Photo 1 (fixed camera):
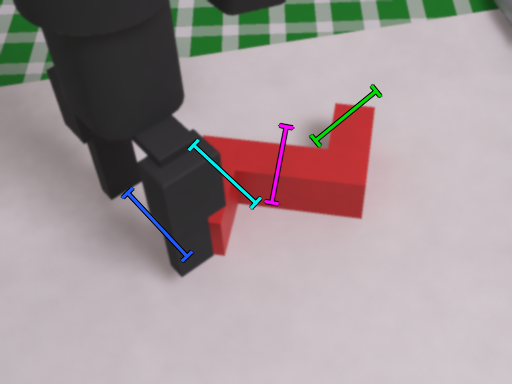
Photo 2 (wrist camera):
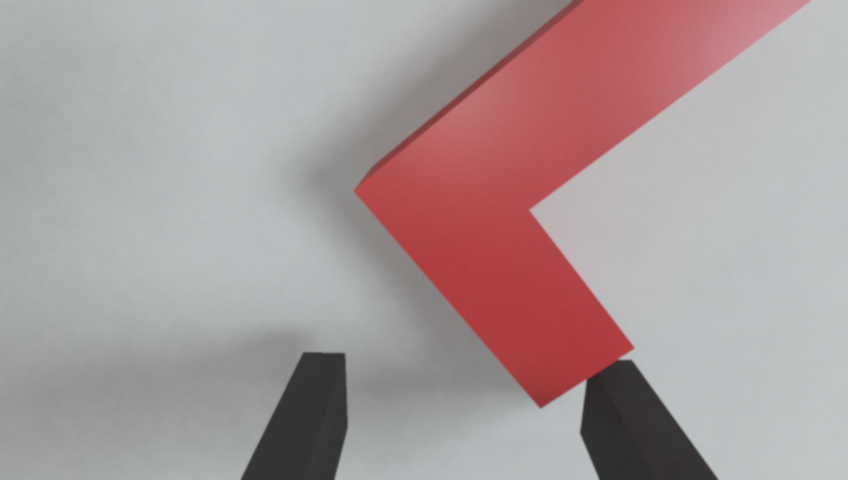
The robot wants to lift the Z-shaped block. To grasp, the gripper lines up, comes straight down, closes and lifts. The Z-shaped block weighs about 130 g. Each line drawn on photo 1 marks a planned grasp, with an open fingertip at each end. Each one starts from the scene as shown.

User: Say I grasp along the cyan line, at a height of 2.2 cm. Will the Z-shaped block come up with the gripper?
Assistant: Yes

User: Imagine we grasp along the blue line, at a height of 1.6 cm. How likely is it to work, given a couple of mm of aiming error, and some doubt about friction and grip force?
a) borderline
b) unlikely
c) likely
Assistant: b
